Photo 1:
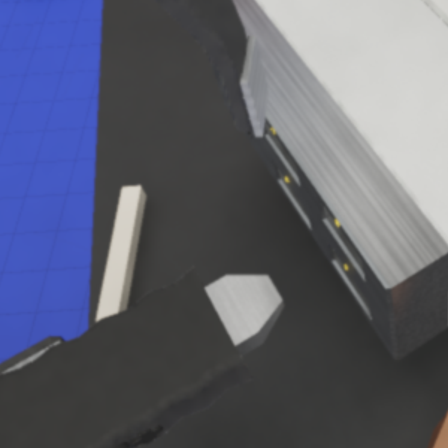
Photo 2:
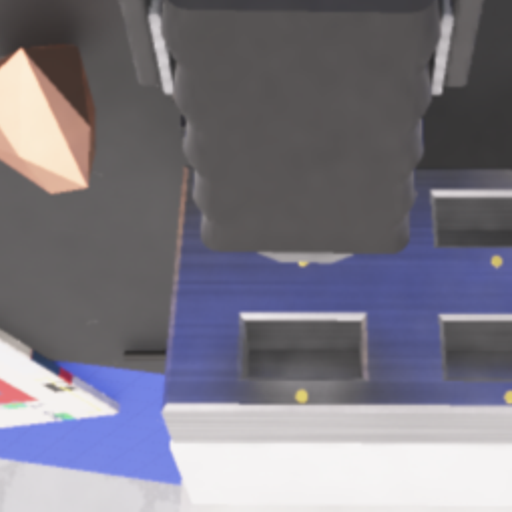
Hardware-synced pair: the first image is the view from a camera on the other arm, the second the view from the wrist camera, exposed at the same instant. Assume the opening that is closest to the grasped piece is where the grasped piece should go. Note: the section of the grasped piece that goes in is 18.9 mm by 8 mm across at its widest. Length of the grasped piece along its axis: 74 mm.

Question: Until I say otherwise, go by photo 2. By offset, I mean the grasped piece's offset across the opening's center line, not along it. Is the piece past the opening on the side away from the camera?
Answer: Yes
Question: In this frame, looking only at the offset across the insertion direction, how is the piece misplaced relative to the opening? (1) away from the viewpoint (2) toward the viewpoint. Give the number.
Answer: 1
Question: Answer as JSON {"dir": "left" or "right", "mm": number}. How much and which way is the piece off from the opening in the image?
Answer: {"dir": "right", "mm": 1.1}
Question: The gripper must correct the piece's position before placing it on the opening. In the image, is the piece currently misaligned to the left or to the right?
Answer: To the right
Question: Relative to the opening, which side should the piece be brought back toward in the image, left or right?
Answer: Left
